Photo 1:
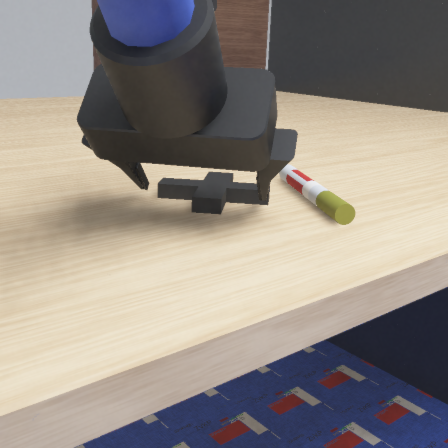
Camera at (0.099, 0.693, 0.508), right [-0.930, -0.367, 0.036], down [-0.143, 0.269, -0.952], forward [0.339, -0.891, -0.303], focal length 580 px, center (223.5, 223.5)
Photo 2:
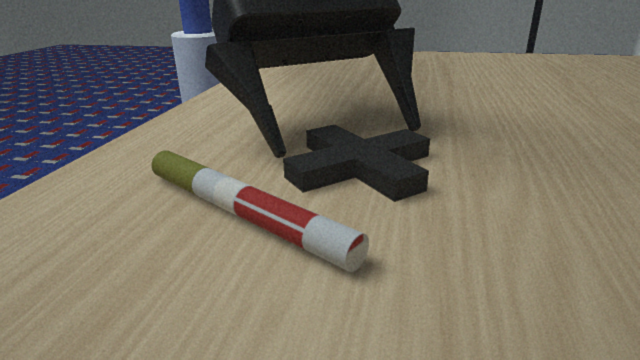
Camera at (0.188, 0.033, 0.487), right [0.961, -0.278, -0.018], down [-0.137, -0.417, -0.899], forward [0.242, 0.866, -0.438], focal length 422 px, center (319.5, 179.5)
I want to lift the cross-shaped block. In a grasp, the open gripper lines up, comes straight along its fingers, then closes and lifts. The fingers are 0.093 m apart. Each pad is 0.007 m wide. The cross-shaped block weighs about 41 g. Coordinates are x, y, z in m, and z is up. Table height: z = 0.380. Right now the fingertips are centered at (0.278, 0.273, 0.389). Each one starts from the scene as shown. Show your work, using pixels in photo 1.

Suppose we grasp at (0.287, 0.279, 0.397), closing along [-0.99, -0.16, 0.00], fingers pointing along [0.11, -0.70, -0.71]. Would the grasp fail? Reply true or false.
Open fingertips: (135, 178) and (247, 187)
Their height above the table: 0.017 m
Way in: clear.
Between the pads: nothing. They close 0.003 m to the side of it.
Answer: true

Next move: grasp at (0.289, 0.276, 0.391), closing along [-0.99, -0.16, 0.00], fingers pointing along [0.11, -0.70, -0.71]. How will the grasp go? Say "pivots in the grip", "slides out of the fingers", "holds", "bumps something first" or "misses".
Open fingertips: (134, 183) and (245, 193)
Their height above the table: 0.011 m
Way in: clear.
The fingers overlap it by 0.005 m from their tips.
Width at the pads: 0.023 m
Once gripped, the pads press on it about 10° from head-on.
Weight: about 41 g
Center of mass: (214, 191)
The pads can hold that.
Answer: holds

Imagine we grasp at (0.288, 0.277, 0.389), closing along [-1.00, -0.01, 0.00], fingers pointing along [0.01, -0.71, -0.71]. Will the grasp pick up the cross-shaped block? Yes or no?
Open fingertips: (138, 184) and (243, 198)
Their height above the table: 0.009 m
Way in: clear.
The fingers overlap it by 0.008 m from their tips.
Width at the pads: 0.061 m
Once gripped, the pads press on it about 15° from head-on.
Weight: about 41 g
Center of mass: (214, 191)
The pads can hold that.
Answer: Yes
